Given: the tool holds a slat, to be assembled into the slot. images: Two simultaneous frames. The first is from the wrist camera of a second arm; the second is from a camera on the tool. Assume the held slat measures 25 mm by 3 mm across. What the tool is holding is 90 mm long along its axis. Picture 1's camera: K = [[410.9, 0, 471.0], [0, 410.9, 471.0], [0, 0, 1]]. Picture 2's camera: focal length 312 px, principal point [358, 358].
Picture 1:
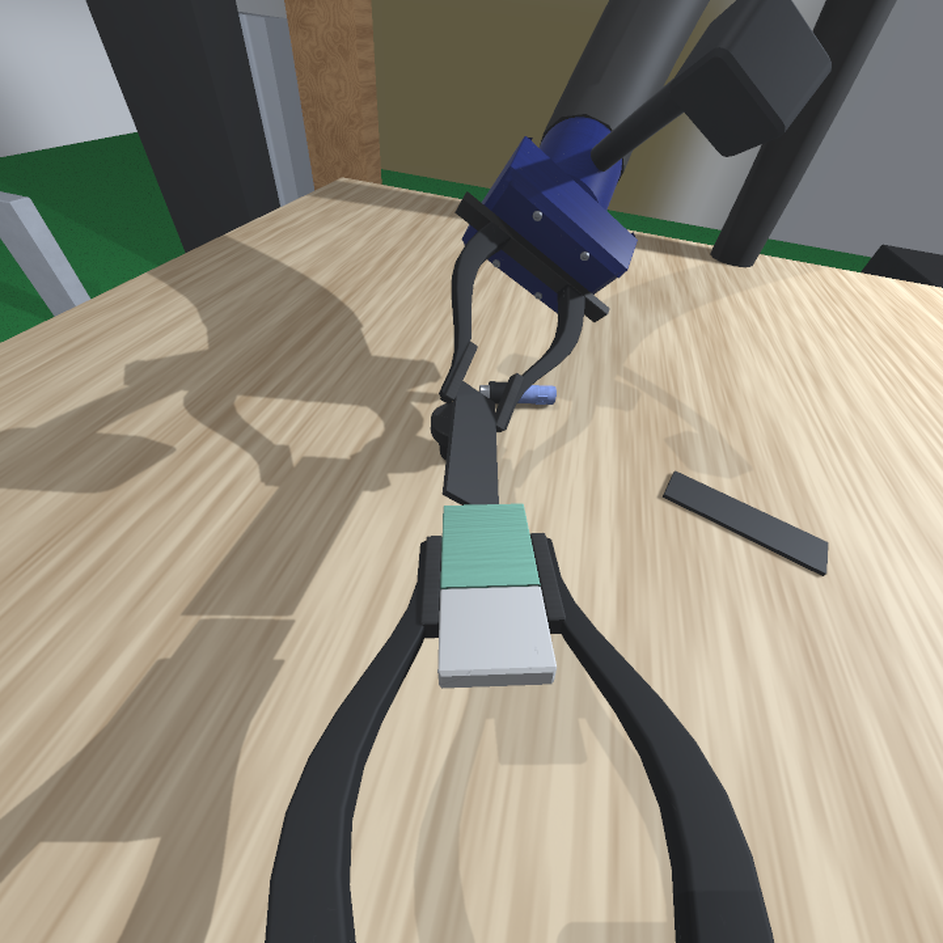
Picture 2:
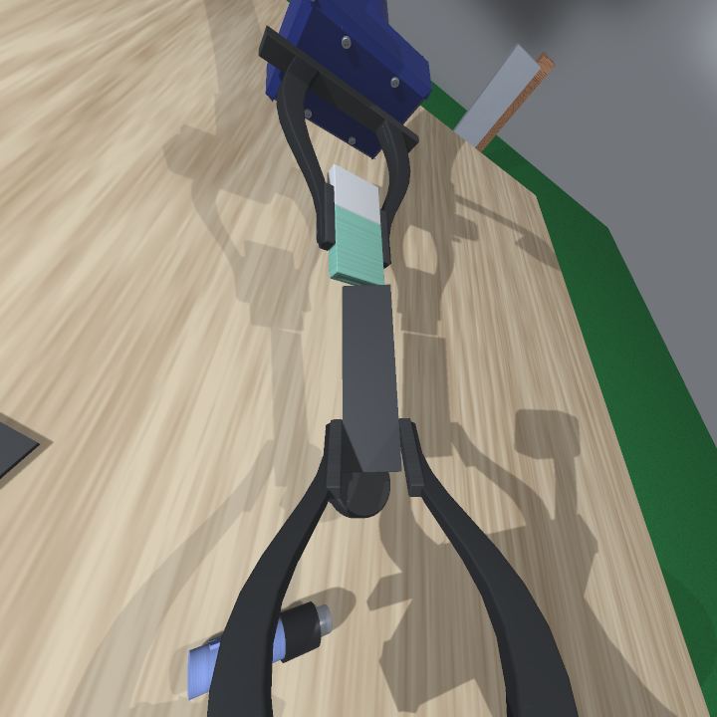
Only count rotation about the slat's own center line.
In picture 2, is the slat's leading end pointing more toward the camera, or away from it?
Away

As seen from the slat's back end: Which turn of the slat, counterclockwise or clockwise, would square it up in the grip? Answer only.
Clockwise

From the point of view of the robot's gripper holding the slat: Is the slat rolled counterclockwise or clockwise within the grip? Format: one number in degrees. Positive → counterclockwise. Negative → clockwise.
2

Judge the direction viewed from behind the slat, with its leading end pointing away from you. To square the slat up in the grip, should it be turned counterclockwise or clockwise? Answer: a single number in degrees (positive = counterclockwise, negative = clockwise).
-2

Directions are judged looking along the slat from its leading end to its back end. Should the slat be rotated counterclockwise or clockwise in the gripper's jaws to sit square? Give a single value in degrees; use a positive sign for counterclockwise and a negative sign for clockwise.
2
